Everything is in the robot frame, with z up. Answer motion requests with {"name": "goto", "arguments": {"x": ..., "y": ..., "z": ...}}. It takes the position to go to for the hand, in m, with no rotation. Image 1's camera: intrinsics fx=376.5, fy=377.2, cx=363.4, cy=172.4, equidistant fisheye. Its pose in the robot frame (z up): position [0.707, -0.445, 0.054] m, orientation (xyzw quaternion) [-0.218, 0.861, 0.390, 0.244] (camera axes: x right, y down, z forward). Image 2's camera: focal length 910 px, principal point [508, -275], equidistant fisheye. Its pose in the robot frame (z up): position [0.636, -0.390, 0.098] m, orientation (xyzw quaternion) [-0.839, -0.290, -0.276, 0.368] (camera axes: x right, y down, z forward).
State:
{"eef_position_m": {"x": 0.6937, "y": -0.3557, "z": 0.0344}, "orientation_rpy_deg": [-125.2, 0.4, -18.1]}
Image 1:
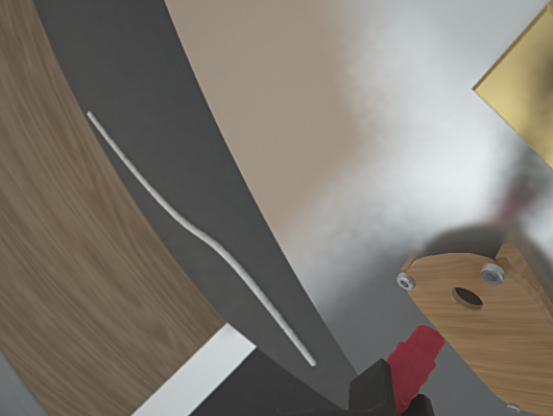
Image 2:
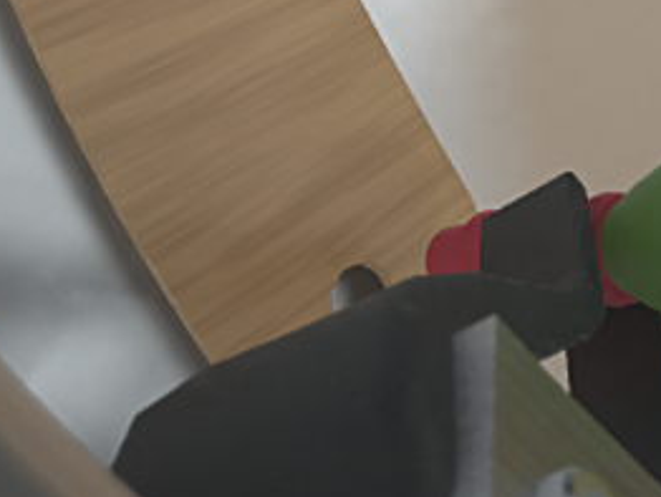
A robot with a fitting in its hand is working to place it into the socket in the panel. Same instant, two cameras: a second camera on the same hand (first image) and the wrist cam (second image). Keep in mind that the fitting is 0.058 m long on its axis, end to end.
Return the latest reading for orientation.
[-125.2, 0.4, -18.1]
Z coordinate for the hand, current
0.0344 m
